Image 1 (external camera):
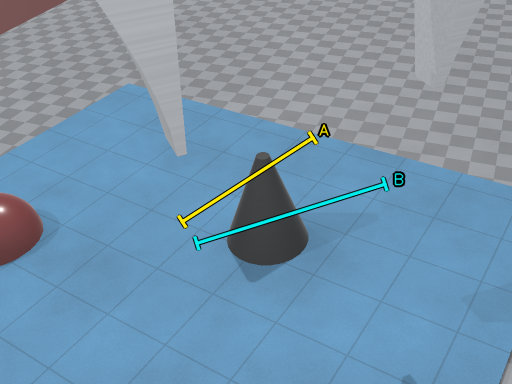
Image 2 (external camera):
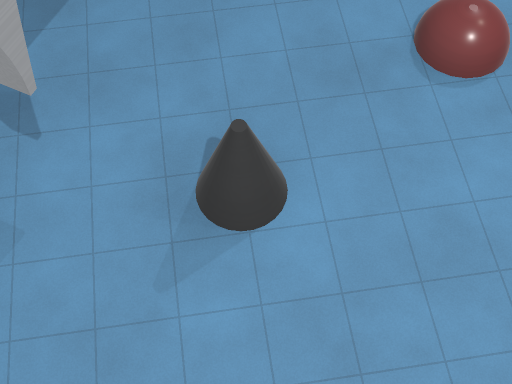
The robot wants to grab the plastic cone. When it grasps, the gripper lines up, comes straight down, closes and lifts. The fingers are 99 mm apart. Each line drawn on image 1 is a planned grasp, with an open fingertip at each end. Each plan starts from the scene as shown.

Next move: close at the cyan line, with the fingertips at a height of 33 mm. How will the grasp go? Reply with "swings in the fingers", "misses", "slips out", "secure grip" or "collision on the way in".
misses

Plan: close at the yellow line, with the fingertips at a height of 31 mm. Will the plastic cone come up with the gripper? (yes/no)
no
